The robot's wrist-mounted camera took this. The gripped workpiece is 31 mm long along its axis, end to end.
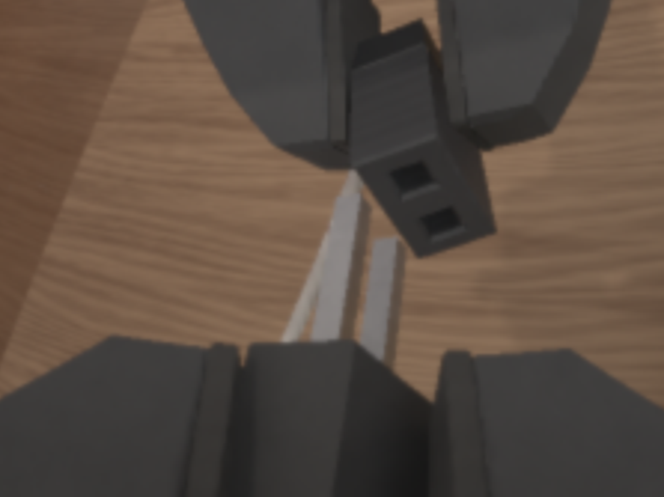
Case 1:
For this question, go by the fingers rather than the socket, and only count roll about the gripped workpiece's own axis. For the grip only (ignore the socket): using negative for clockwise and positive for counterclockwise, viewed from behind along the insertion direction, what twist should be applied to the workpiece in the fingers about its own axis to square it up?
-27°
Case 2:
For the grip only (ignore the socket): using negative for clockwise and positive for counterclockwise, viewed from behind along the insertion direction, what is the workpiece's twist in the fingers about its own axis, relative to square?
27°
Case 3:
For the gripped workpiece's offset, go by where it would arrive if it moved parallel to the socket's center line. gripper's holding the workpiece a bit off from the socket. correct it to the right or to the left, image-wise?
to the right
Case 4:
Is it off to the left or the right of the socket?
left
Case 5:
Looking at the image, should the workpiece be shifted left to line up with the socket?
No
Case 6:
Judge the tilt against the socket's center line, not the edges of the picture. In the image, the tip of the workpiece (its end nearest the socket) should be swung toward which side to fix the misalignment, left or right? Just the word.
left
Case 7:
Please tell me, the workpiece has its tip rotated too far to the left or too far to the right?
Too far to the right.
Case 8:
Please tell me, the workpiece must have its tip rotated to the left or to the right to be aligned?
To the left.
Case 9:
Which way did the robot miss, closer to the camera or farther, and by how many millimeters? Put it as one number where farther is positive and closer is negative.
-8.0 mm
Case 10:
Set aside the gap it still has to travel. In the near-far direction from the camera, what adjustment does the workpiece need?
Move it farther from the camera.
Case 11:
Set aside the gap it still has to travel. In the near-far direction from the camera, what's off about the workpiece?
It's too near the camera.
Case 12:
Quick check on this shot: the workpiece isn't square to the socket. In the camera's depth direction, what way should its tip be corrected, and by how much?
Away from the camera, 12°
